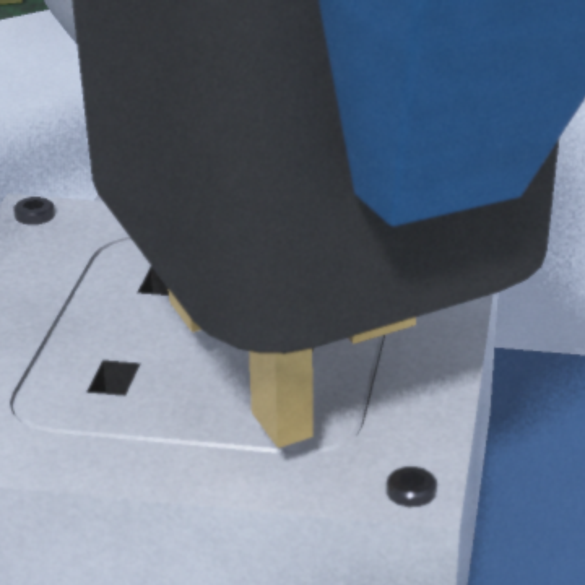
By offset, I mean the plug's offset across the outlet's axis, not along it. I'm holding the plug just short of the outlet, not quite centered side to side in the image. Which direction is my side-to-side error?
Rightward.
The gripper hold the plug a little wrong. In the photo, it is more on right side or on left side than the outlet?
Right side
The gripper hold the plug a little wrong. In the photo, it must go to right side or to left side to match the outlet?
Left side
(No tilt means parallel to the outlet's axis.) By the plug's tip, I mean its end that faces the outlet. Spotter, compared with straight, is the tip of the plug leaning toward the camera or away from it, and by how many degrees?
Away from the camera, 5°
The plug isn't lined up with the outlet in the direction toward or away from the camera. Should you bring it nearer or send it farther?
Farther
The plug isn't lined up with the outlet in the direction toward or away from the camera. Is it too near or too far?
Too near
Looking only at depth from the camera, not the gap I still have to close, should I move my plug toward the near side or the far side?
Toward the far side.
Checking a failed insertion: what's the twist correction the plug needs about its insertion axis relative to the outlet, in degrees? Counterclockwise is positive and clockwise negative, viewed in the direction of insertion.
-36°
